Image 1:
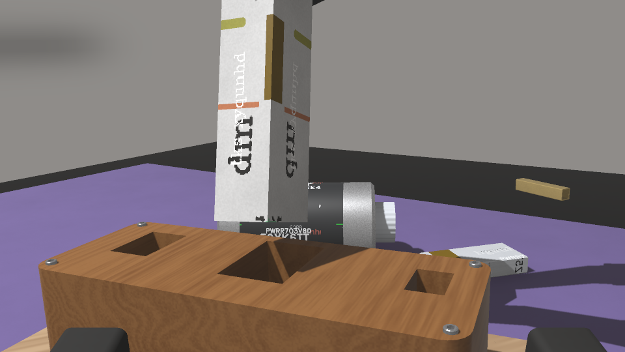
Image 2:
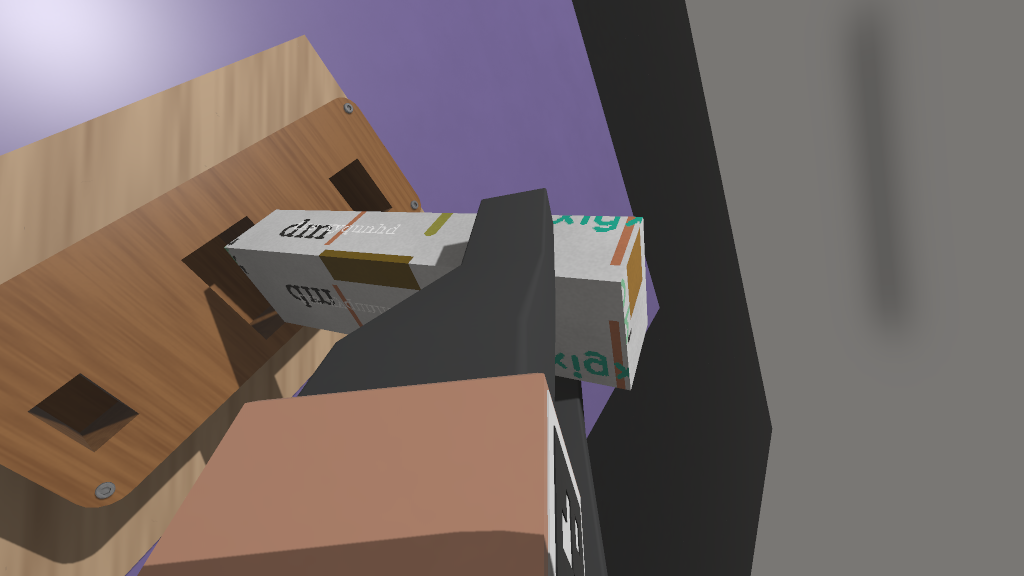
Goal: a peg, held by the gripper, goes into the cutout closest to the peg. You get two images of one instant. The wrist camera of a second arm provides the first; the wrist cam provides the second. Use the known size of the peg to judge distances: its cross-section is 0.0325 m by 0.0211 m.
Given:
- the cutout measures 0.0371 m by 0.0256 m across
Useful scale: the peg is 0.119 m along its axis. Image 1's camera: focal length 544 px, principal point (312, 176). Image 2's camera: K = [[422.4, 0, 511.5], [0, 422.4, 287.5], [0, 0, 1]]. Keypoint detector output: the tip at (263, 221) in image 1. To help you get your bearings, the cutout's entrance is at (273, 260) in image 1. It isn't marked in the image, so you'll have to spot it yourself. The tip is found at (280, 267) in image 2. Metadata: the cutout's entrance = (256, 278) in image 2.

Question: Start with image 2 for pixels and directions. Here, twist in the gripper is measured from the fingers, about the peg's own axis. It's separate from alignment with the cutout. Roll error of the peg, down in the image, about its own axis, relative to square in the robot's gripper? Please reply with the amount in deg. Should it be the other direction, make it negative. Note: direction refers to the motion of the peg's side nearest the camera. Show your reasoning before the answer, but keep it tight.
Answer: Across its tip, its midline runs from (251, 227) to (305, 301)
Square in the fingers, that would run from (251, 227) to (305, 301)
So it's rolled about 0°
Answer: 0
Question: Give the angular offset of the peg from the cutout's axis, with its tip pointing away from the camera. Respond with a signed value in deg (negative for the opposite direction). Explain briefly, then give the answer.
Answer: Tip at (280, 267)
50 mm back along its center line: (392, 279)
If it were straight, that would be at (358, 247)
The difference has a component of 28.4 px away from the camera
At about 3.14 px/mm, that's 28.4 / 3.14 = 9.0 mm
Its rear end leans asin(9.0 / 50) = 10° that way, so its tip points toward the camera
Answer: -10
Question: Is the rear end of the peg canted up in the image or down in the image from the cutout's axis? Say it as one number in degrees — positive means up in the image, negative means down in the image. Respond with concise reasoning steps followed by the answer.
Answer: Tip at (280, 267)
50 mm back along its center line: (392, 279)
If it were straight, that would be at (358, 247)
The difference has a component of 40.0 px down in the image
At about 3.62 px/mm, that's 40.0 / 3.62 = 11.0 mm
Its rear end leans asin(11.0 / 50) = 13° that way, so its tip points up in the image
Answer: -13
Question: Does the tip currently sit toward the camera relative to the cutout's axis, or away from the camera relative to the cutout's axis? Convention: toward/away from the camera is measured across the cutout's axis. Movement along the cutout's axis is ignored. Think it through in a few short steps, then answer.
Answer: Image 2: tip at (280, 267), cutout at (256, 278)
Image 1: tip at (263, 221), cutout at (273, 260)
Let g be the gap along the axis, d the offset away from image 2's camera, and s the offset downward in image 2
s ≈ -1.8 mm
In image 2 it looks 7.8 mm out along the axis: 0.34 g + 0.94 d + 0.01 s = 7.8
In image 1 it looks 14.2 mm out along the axis: 0.93 g + 0.29 d + 0.21 s = 14.2
Solving: g = 14.7 mm, d = 3.0 mm
Answer: away
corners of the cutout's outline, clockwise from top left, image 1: (216, 273), (267, 240), (324, 247), (282, 283)
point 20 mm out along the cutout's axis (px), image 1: (271, 208)
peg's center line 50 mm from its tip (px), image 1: (267, 87)
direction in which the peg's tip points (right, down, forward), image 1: [-0.02, 1.00, -0.07]
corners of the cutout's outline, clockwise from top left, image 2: (180, 260), (246, 215), (317, 292), (266, 339)
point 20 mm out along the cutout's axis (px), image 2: (279, 272)
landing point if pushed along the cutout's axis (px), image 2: (263, 271)
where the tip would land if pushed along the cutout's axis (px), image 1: (265, 259)
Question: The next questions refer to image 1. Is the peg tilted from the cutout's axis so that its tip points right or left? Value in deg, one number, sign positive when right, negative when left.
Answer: -4
